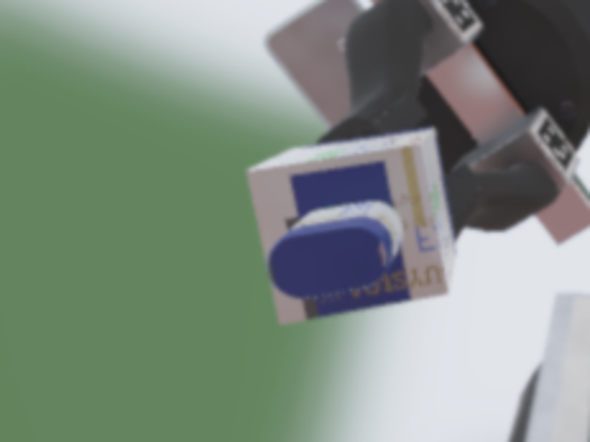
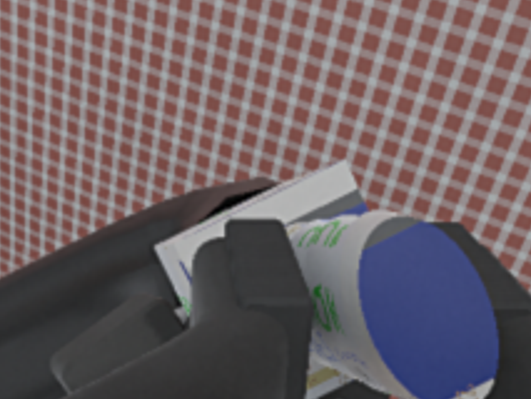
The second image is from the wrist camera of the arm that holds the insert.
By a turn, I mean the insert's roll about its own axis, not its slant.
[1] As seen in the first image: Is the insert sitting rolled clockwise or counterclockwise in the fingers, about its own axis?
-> clockwise

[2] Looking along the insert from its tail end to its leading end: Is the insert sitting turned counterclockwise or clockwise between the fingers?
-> counterclockwise

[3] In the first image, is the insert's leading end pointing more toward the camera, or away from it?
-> toward

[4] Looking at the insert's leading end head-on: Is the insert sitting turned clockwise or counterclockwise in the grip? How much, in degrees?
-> clockwise, 27°

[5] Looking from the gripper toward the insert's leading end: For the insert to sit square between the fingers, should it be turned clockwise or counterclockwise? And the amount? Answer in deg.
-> clockwise, 27°
